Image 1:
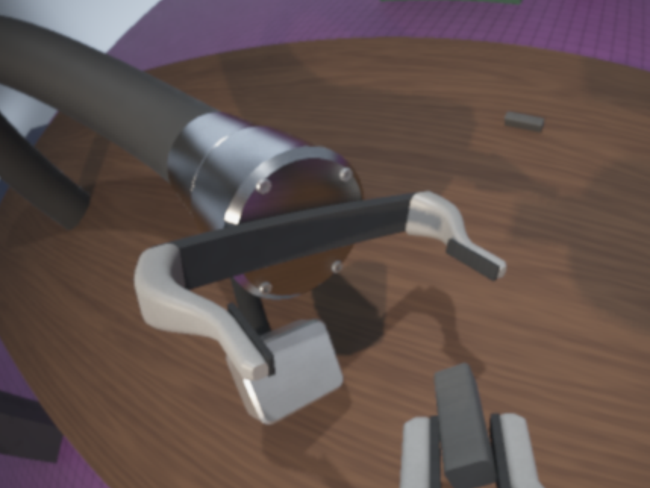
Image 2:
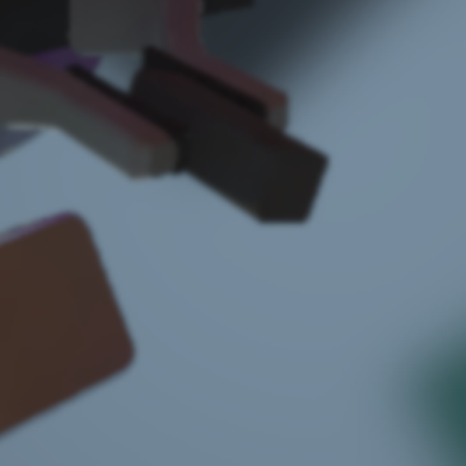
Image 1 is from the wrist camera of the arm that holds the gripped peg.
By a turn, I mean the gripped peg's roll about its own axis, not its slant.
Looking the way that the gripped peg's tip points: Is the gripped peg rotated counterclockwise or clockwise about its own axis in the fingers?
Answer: counterclockwise

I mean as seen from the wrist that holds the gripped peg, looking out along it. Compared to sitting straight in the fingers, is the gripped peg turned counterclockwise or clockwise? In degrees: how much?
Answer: 18.6° counterclockwise

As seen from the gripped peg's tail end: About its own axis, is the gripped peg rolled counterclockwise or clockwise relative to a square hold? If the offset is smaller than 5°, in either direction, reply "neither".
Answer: counterclockwise
